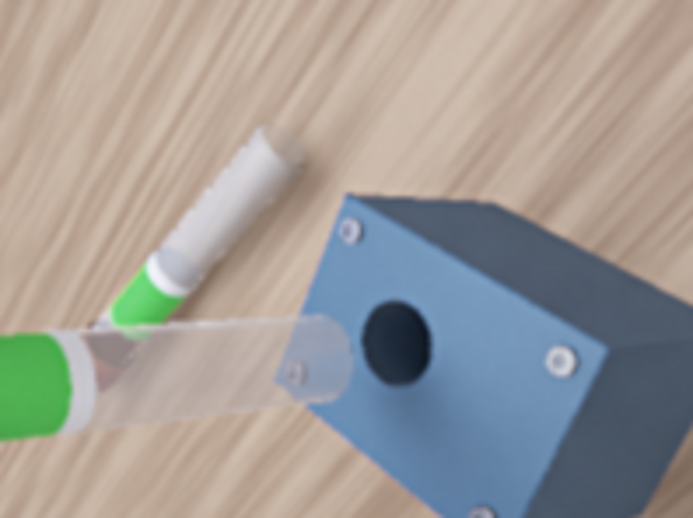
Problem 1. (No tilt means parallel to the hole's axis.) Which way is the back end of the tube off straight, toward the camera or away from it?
Away from the camera, by 4°.

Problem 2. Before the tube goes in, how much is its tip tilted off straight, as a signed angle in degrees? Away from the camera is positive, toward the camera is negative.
-4°

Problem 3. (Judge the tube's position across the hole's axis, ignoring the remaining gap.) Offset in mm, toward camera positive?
-4.0 mm

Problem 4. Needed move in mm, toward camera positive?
4.0 mm

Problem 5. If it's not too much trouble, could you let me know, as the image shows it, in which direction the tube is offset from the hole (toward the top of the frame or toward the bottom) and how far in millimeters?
Toward the bottom of the frame, 1.4 mm

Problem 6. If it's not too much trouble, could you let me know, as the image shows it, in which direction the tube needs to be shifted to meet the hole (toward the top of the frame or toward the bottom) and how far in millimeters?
Toward the top of the frame, 1.4 mm

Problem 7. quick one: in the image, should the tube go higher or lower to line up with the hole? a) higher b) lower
a
